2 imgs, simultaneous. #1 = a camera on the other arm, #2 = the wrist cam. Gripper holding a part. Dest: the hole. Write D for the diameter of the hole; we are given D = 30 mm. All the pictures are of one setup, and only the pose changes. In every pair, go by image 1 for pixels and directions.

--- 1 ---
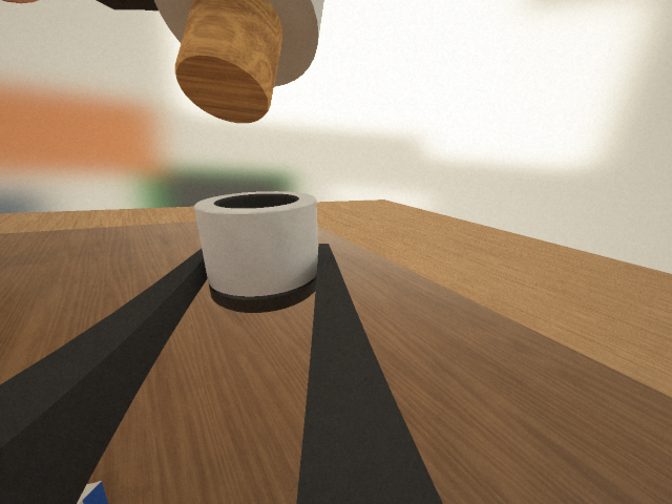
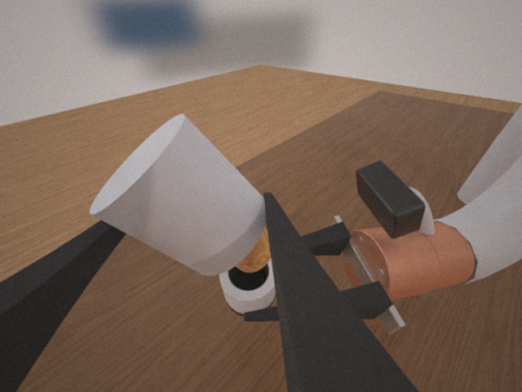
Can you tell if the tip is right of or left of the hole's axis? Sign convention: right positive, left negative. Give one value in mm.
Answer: -7.0

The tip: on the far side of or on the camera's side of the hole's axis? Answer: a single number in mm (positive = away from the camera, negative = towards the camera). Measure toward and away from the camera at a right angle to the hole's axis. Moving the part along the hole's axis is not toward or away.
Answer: -3.5

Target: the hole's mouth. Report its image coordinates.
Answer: x=257, y=200

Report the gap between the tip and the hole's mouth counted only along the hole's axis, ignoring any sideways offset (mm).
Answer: 35.4 mm

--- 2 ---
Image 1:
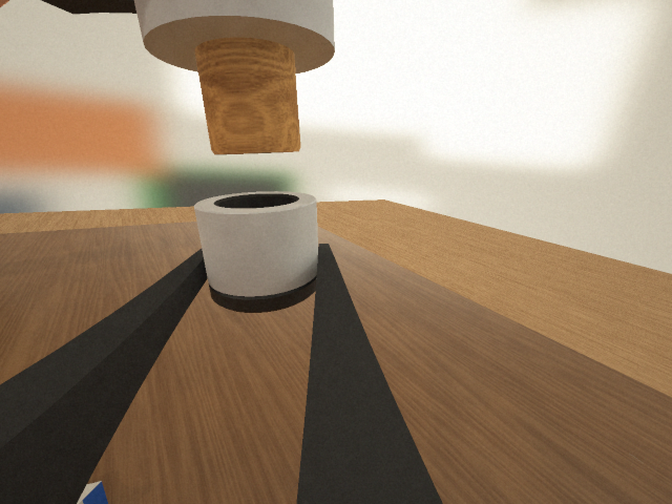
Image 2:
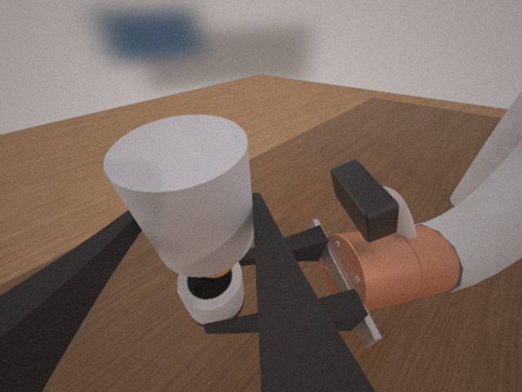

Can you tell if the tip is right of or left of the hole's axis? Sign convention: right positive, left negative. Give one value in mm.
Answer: +1.9

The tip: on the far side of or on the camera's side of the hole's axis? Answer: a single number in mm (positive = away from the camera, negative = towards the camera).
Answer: -7.2

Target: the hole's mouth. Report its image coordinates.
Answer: x=257, y=200

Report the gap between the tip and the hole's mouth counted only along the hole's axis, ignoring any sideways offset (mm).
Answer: 17.2 mm

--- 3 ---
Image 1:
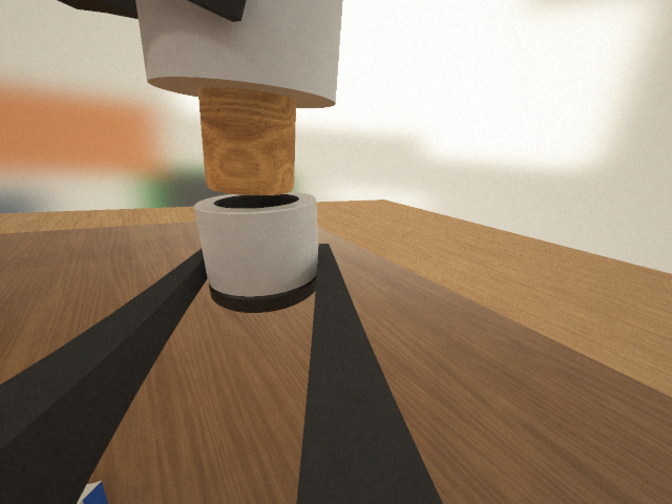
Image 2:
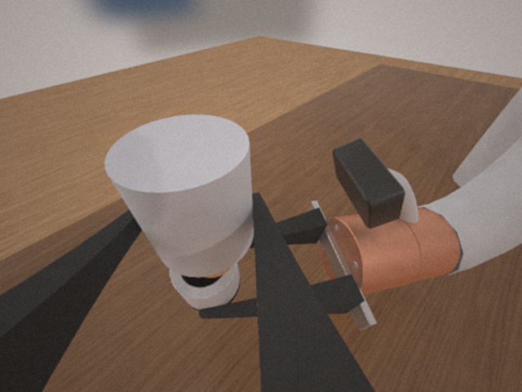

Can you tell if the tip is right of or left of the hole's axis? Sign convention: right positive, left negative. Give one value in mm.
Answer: -1.7

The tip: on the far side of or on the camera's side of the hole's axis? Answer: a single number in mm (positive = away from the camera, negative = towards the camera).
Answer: -8.0

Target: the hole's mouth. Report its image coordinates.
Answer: x=257, y=200

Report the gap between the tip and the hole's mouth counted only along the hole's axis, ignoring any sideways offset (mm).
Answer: 5.7 mm

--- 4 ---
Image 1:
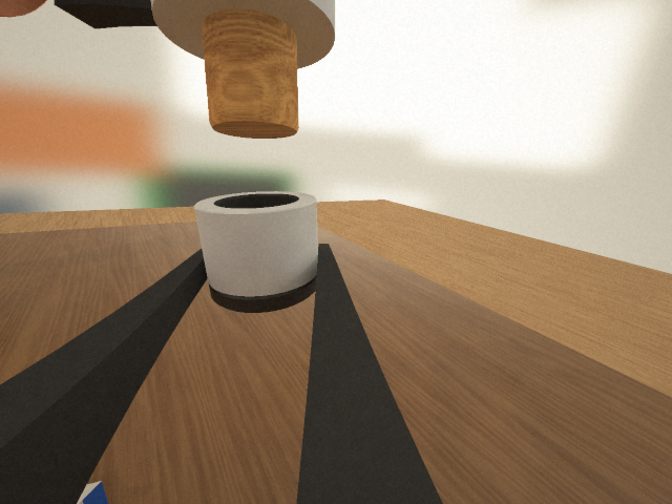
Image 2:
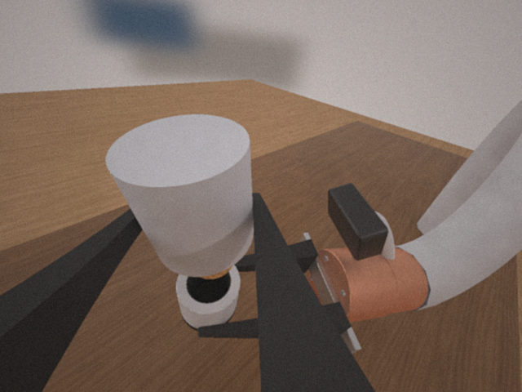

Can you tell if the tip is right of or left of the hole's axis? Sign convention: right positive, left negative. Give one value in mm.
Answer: +2.0

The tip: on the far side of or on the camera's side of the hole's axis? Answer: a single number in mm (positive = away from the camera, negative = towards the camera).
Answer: -3.7

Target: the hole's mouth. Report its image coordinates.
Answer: x=257, y=200

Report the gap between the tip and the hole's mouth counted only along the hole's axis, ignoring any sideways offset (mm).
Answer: 24.4 mm

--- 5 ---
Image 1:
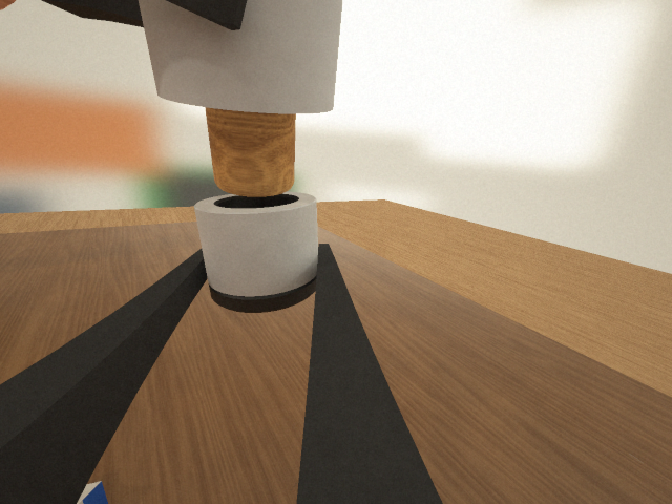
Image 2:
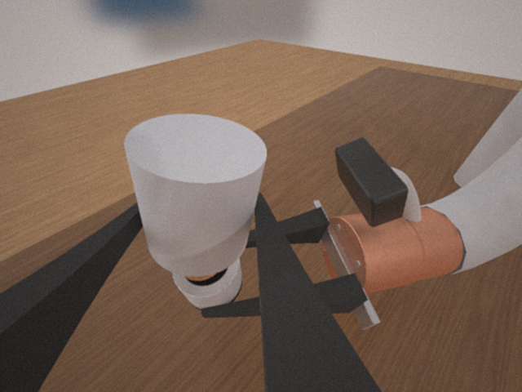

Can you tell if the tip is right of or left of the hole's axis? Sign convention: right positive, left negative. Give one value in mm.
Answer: -0.1

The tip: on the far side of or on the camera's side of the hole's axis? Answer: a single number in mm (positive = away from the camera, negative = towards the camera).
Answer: +3.1

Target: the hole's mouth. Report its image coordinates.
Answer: x=257, y=200

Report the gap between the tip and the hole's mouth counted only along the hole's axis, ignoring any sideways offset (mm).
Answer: 6.1 mm
